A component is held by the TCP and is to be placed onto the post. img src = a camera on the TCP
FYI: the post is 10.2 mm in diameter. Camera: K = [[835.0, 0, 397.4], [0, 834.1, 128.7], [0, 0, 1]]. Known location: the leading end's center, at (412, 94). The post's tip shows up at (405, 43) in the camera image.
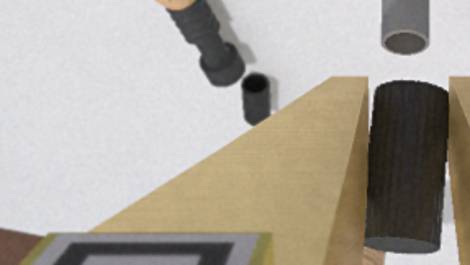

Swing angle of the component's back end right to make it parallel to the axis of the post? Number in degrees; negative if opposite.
4

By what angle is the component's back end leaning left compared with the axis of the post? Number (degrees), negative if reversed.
4

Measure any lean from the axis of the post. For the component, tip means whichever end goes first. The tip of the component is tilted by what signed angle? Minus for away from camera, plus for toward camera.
+6°

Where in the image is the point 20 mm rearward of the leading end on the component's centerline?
(404, 191)

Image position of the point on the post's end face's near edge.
(405, 30)

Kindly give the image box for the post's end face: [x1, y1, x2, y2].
[380, 30, 429, 56]

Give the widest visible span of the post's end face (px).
49

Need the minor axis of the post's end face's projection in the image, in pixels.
26

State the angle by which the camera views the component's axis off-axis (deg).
68

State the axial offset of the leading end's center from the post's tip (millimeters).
13

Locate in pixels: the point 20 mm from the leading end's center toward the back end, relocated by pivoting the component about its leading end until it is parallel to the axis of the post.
(411, 188)

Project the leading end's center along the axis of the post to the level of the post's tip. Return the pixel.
(413, 40)
